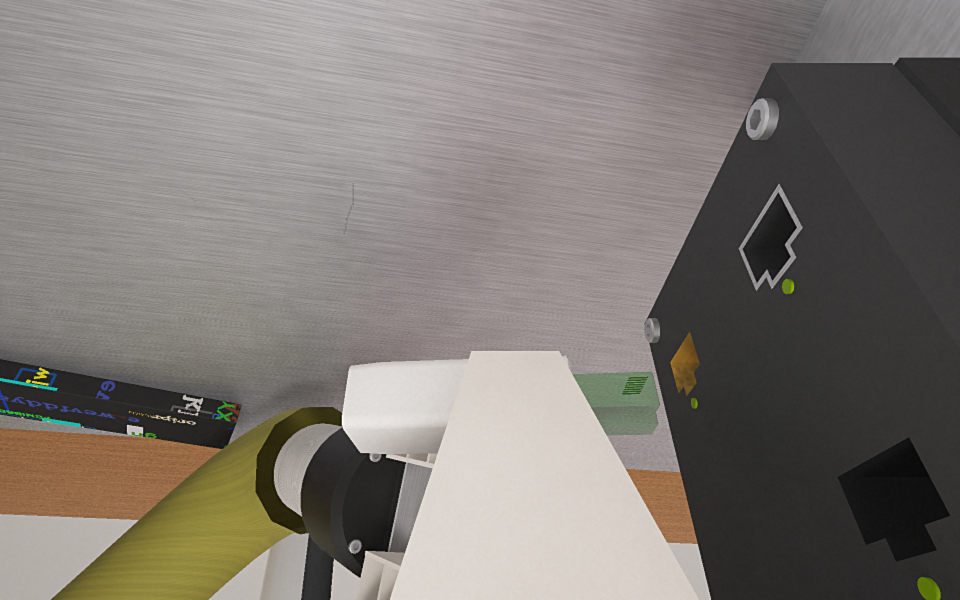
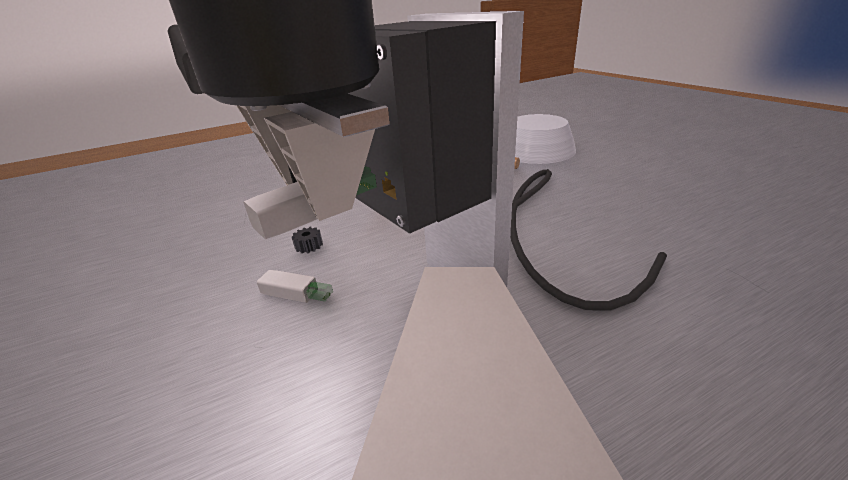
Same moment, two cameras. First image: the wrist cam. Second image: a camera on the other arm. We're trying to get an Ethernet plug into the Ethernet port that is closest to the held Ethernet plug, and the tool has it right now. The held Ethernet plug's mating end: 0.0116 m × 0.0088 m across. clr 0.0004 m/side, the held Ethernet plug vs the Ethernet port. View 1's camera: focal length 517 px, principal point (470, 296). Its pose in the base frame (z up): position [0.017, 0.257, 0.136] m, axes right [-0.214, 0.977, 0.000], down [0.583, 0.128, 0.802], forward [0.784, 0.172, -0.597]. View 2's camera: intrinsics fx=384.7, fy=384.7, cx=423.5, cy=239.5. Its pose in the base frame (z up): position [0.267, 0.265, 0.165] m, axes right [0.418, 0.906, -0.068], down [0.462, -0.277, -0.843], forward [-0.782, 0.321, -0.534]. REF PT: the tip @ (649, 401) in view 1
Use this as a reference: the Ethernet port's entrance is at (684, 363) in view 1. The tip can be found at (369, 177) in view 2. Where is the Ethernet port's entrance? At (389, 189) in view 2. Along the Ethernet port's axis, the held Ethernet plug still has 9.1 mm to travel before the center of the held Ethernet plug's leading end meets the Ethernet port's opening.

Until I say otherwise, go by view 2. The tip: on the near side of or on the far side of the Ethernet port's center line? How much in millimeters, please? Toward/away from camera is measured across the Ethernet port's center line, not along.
near side, 2.7 mm
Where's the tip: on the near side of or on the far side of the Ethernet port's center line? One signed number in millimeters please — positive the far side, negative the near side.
-2.7
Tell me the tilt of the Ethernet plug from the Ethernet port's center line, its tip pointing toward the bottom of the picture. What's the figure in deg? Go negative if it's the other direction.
-2
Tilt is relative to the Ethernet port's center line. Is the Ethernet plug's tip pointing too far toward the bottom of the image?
No
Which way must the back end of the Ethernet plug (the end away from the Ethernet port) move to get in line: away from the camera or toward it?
Away from the camera
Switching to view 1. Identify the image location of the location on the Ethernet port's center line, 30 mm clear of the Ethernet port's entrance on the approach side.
(534, 363)
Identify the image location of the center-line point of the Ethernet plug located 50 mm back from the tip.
(387, 409)
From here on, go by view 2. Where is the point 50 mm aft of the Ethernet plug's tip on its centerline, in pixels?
(269, 214)
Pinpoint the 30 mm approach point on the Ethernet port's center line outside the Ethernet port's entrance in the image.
(334, 209)
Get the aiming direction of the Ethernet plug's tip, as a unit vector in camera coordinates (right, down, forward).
[0.75, -0.39, 0.53]
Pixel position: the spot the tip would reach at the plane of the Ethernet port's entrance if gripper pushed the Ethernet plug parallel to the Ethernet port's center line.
(385, 172)
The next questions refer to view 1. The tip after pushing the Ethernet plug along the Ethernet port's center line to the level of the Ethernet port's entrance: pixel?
(698, 401)
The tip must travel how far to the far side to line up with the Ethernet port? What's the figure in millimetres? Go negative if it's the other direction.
5.4
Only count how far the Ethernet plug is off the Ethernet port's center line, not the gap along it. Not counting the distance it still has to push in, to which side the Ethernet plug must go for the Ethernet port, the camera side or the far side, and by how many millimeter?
To the far side, 5.4 mm.
